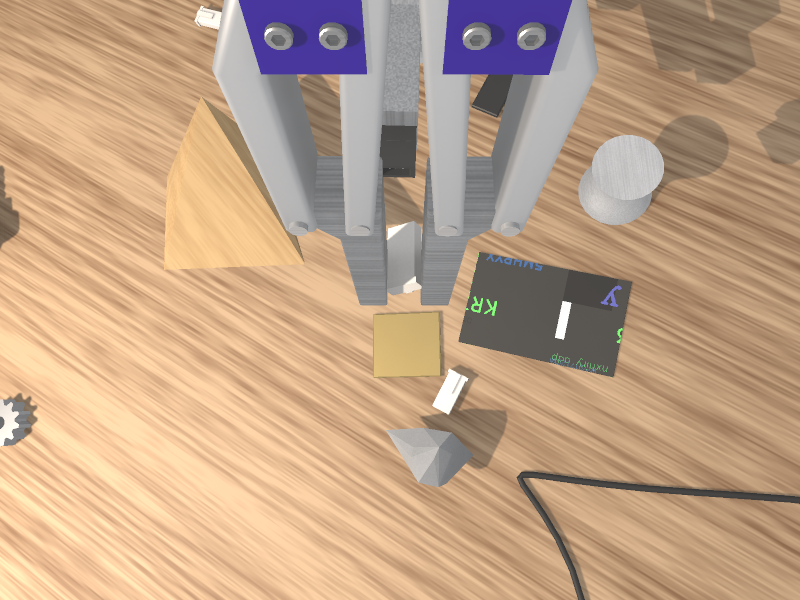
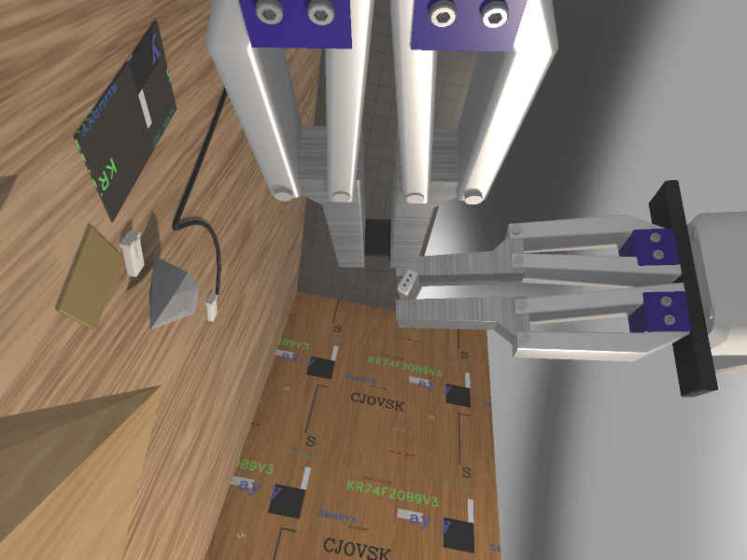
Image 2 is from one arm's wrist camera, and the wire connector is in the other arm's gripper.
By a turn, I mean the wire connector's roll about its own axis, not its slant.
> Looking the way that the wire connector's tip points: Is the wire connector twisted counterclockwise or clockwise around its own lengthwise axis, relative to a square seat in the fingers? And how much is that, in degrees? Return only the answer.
31° counterclockwise

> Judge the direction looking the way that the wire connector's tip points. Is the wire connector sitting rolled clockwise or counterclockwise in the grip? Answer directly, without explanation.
counterclockwise

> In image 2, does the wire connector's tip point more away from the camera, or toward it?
toward
